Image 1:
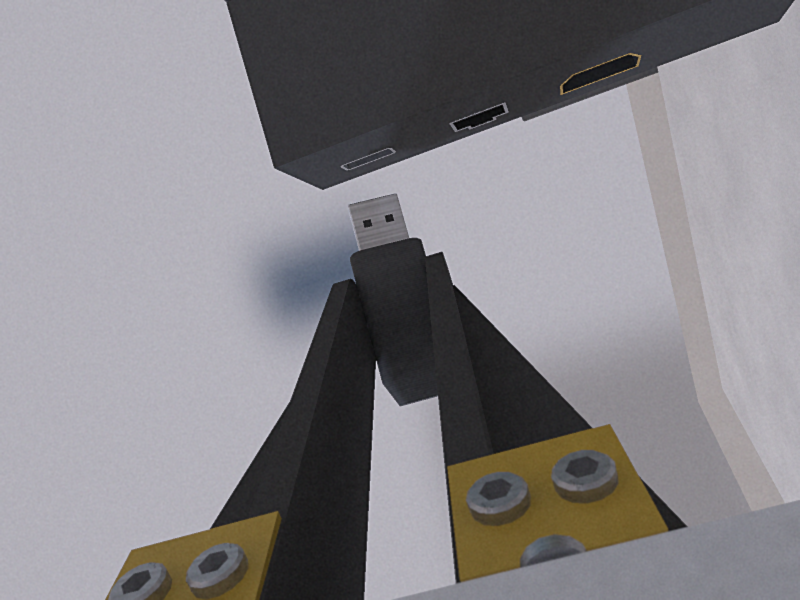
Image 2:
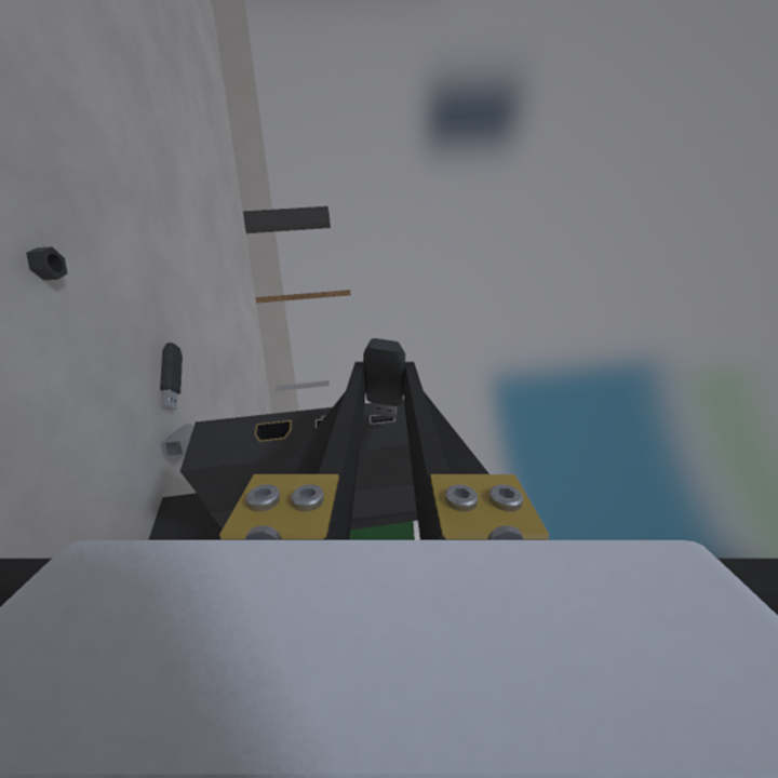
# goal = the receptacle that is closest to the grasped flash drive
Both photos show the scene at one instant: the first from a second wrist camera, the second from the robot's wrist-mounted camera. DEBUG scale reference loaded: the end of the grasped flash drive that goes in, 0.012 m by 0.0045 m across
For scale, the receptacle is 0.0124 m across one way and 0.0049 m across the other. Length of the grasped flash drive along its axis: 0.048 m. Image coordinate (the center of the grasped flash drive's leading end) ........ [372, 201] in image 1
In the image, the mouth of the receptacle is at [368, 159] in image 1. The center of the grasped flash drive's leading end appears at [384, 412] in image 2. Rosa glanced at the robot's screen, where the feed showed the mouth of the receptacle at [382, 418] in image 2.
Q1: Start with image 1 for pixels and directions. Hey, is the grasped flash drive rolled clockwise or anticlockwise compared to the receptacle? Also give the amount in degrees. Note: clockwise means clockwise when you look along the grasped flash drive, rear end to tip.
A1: clockwise, 19 degrees
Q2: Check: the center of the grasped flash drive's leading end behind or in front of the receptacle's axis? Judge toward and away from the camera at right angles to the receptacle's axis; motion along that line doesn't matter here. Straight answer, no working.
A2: in front
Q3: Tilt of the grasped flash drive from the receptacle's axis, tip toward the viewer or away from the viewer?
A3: away
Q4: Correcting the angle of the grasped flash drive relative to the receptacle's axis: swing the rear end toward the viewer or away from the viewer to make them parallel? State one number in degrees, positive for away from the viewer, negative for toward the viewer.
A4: 7
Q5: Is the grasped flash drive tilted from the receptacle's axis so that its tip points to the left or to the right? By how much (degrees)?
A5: right, 1 degree
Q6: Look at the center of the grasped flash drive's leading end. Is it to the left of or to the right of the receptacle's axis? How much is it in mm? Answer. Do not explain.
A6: left, 2.0 mm
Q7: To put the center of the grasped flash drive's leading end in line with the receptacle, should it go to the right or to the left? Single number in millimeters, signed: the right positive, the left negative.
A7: 2.0
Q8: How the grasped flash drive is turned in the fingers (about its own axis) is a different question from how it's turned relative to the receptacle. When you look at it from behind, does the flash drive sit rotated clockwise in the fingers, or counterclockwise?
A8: clockwise
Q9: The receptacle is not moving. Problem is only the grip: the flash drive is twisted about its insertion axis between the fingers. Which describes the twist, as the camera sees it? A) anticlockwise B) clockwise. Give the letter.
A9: B
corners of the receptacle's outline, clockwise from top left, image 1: [342, 165], [388, 148], [393, 152], [348, 169]
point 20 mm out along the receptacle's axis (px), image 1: [391, 235]
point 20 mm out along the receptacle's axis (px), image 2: [381, 393]
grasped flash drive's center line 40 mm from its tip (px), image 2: [384, 358]
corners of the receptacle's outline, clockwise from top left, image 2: [370, 416], [392, 413], [394, 420], [371, 423]
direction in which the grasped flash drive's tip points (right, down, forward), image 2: [0.00, 0.63, 0.78]
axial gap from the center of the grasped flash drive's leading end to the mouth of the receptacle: 11.8 mm
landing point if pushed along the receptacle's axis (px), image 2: [385, 426]
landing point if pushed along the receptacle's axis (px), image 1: [358, 155]
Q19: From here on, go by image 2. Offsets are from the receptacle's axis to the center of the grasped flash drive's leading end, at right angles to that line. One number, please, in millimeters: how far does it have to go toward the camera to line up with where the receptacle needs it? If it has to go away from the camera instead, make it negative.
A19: -5.6 mm
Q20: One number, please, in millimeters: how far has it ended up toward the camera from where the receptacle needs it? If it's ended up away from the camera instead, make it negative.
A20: +5.6 mm
